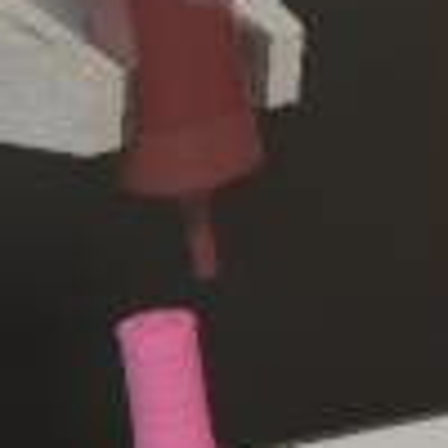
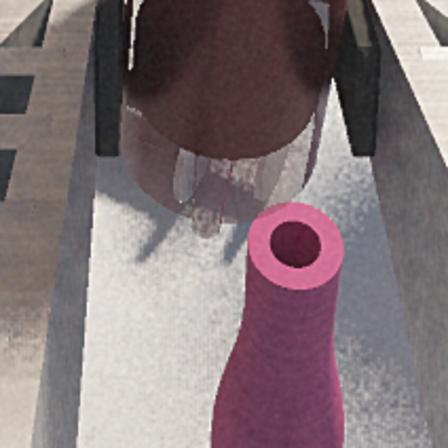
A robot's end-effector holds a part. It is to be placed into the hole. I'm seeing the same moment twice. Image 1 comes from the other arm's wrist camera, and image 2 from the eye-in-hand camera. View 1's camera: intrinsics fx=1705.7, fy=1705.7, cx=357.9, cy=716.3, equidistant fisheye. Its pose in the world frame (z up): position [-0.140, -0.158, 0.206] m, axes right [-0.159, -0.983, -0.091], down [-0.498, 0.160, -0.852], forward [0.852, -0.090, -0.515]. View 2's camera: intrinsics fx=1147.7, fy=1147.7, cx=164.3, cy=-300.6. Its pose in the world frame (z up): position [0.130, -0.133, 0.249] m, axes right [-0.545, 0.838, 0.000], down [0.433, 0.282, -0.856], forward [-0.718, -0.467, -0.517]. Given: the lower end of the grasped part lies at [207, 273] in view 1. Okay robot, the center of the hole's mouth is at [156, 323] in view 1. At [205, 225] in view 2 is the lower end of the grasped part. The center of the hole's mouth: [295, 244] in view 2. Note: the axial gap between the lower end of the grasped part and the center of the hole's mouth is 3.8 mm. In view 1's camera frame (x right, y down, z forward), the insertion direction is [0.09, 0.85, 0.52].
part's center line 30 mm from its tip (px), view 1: [165, 44]
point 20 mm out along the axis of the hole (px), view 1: [134, 167]
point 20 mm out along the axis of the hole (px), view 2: [308, 109]
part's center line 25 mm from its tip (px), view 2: [228, 46]
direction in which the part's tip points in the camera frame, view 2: [-0.06, 0.85, 0.52]
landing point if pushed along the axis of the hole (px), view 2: [205, 249]
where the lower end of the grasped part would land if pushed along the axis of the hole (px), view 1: [210, 302]

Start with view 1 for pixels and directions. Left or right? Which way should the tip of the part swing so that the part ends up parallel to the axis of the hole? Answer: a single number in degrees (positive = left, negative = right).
3

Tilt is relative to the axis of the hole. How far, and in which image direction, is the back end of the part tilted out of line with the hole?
3° to the left

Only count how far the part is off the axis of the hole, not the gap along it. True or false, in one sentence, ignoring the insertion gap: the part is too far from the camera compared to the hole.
True, it is too far from the camera.

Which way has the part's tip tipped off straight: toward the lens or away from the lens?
Away from the lens, by 2°.

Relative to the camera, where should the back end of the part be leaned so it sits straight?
Away from the camera

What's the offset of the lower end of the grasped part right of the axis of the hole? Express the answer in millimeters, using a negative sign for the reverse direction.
7.1

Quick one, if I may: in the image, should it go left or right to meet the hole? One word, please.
left
